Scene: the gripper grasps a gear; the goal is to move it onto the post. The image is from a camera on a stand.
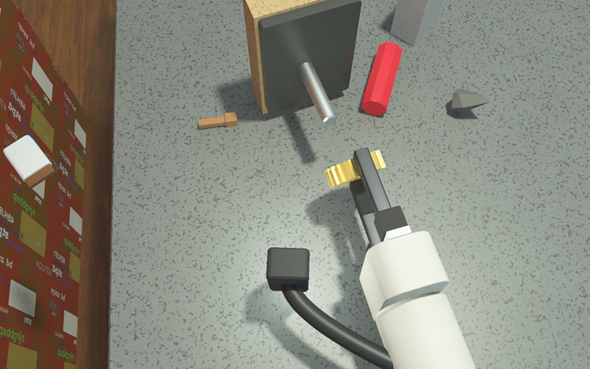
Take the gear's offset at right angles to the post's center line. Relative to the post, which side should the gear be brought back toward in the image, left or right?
Left
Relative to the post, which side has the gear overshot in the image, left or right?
Right
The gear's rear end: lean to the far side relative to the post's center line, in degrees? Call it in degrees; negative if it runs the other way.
19
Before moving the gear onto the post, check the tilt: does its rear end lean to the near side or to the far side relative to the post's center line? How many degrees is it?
19° to the far side
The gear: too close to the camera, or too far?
Too far
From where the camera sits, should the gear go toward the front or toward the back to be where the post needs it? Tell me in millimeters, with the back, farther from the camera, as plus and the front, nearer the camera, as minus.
-4.8 mm
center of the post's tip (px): [330, 121]
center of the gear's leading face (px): [351, 161]
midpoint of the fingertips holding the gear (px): [357, 168]
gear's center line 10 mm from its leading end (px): [355, 172]
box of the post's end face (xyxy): [324, 117, 336, 124]
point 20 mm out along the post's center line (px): [339, 140]
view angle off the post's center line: 62°
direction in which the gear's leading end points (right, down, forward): [-0.35, -0.93, 0.07]
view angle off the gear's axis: 85°
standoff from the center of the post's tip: 40.5 mm
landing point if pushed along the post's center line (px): [333, 122]
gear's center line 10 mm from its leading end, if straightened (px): [356, 171]
